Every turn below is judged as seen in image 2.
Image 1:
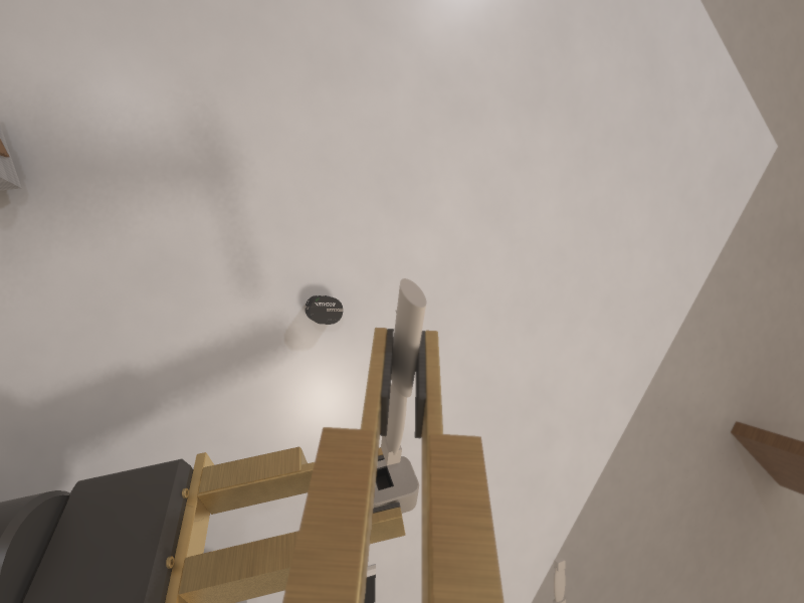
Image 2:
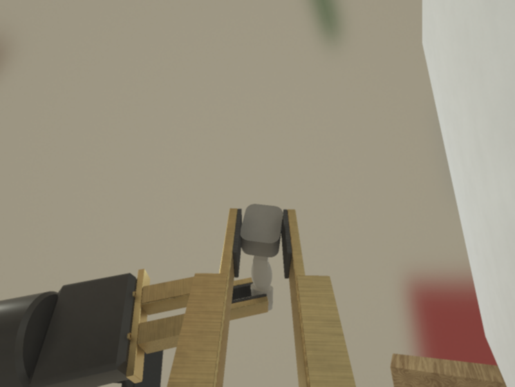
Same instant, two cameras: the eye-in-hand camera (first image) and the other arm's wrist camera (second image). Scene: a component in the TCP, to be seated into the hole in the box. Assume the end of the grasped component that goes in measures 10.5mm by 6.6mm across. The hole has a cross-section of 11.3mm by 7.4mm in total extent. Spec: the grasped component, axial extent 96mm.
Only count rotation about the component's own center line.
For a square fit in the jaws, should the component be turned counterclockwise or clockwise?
Counterclockwise
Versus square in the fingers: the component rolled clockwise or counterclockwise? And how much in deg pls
Clockwise, 21 degrees
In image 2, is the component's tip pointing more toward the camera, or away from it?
Toward
